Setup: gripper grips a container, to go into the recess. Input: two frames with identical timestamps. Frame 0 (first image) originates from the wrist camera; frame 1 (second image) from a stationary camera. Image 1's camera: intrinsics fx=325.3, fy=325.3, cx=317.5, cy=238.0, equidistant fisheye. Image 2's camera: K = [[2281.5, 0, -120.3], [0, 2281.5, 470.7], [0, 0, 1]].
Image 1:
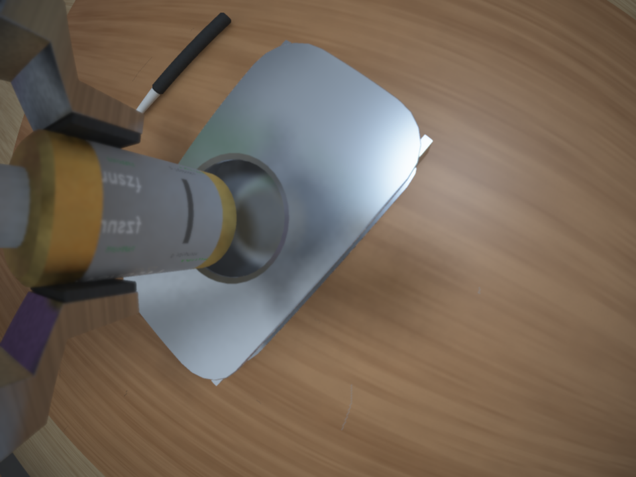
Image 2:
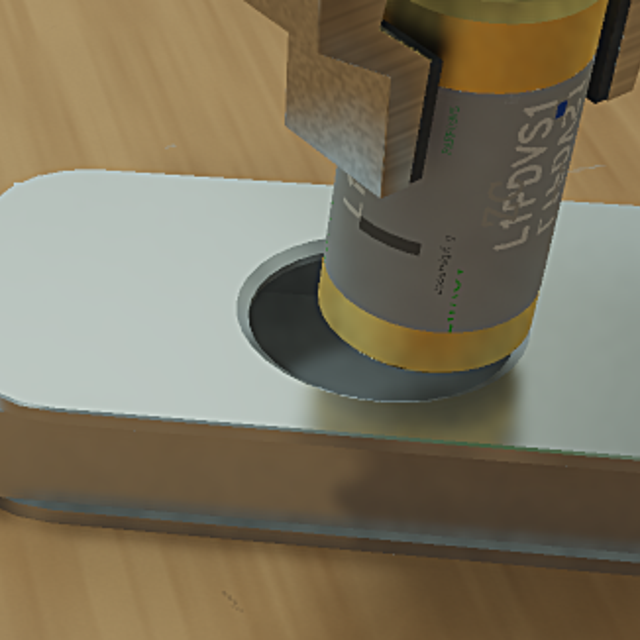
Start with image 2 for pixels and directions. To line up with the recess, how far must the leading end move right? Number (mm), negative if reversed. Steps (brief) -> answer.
Leading end at [422, 312], recess at [381, 314]
Gap along the axis ≈ 4.8 mm
Pushed straight in, it lands at [419, 338]
Its miss has a component of 40.1 px right
Scale that way ≈ 6.53 px/mm
Offset = 40.1 / 6.53 = 6.1 mm
Answer: -6.1
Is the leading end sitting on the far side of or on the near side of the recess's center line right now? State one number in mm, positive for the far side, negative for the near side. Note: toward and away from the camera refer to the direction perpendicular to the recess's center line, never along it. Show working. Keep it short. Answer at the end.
Image 2: leading end at [422, 312], recess at [381, 314]
Image 1: leading end at [200, 220], recess at [227, 218]
Let g be the gap along the axis, d the offset away from image 2's camera, and s the offset to the right in image 2
s ≈ 6.1 mm
In image 2 it looks 1.0 mm out along the axis: 0.82 g + 0.57 d - 0.01 s = 1.0
In image 1 it looks 9.2 mm out along the axis: 0.5 g - 0.64 d + 0.58 s = 9.2
Solving: g = 4.8 mm, d = -5.1 mm
Answer: -5.1
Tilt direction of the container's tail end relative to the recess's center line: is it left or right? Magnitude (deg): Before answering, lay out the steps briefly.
Leading end at [422, 312]
50 mm back along its center line: [476, 35]
If it were straight, that would be at [466, 21]
The difference has a component of 11.3 px right
At about 7.34 px/mm, that's 11.3 / 7.34 = 1.5 mm
Its tail end leans asin(1.5 / 50) = 2° that way, so its leading end points left
Answer: 2° right
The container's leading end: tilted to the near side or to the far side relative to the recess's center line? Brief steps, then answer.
Leading end at [422, 312]
50 mm back along its center line: [476, 35]
If it were straight, that would be at [466, 21]
The difference has a component of 12.1 px to the near side
At about 3.4 px/mm, that's 12.1 / 3.4 = 3.6 mm
Its tail end leans asin(3.6 / 50) = 4° that way, so its leading end points to the far side
Answer: far side
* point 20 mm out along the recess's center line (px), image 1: [193, 216]
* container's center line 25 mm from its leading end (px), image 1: [146, 216]
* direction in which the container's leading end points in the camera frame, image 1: [0.31, 0.00, 0.95]
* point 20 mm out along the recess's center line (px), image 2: [396, 207]
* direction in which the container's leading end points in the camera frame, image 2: [0.02, 0.72, 0.69]
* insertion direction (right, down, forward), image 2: [0.03, 0.77, 0.63]
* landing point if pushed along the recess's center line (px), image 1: [208, 220]
